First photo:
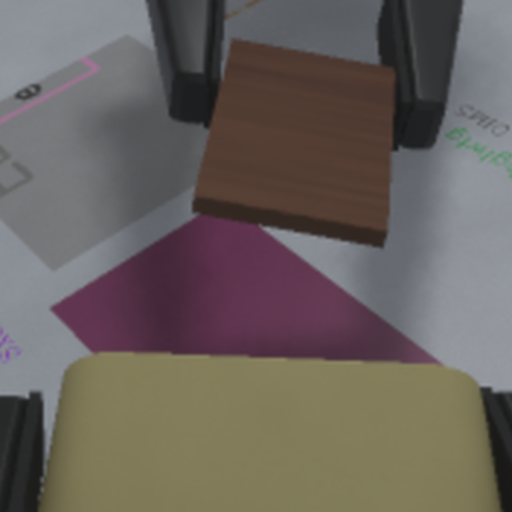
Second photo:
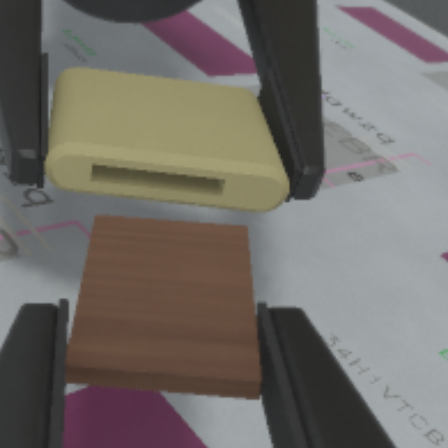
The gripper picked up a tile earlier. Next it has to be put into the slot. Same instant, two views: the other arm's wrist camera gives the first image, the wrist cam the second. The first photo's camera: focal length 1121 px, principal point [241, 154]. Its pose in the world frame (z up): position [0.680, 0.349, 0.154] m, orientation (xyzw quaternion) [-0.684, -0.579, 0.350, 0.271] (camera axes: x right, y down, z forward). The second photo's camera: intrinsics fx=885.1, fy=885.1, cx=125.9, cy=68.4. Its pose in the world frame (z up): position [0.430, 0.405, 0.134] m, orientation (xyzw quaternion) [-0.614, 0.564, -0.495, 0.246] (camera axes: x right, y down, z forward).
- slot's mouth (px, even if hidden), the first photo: [289, 378]
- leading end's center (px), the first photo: [288, 222]
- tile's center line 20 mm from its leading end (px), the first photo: [301, 135]
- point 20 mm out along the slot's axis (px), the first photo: [289, 265]
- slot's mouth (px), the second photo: [157, 180]
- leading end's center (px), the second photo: [170, 227]
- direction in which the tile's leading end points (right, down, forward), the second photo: [0.08, -0.38, 0.92]
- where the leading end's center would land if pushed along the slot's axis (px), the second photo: [162, 163]
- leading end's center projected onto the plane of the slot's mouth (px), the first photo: [289, 357]
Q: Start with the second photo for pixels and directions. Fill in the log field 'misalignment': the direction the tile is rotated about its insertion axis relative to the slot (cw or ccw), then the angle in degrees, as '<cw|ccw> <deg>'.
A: ccw 5.9
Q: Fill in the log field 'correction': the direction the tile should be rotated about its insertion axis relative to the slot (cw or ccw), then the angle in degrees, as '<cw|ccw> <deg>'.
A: cw 5.9
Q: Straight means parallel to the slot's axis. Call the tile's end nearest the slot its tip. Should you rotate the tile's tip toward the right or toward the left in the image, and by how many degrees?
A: Toward the left, 5.8°
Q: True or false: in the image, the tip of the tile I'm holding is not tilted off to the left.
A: True
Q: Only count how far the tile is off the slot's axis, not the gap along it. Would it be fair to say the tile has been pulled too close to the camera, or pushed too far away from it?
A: pulled
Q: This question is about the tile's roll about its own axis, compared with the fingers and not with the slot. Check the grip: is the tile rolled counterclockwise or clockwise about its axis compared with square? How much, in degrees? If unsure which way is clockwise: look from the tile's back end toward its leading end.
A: 0.0°
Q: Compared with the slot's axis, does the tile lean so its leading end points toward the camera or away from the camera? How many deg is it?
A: 1.1° away
